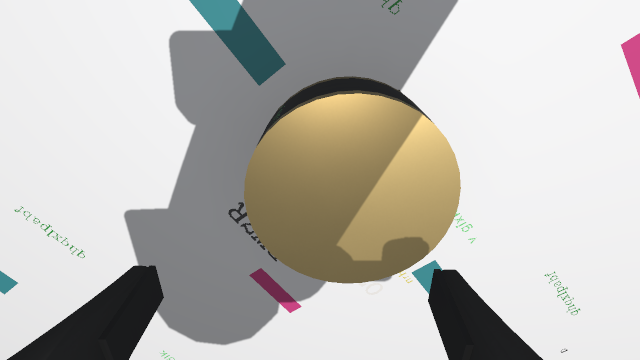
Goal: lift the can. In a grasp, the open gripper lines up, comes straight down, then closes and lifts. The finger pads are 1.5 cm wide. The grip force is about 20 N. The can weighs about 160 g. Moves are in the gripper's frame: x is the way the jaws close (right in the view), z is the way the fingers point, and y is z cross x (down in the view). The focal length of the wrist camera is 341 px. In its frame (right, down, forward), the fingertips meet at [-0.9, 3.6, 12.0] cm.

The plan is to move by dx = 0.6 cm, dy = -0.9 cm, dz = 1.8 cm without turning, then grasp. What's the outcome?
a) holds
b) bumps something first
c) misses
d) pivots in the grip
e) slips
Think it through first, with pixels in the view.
Open fingertips: [191, 230] and [436, 232]
Their height above the table: 4.3 cm
Way in: clear.
Between the pads: nothing. They close 0.8 cm short of it.
Answer: c

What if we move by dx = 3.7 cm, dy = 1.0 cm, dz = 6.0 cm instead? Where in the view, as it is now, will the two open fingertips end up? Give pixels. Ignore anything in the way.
[284, 214] and [467, 216]

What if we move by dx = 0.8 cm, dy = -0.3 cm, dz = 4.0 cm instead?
[215, 213] and [425, 215]
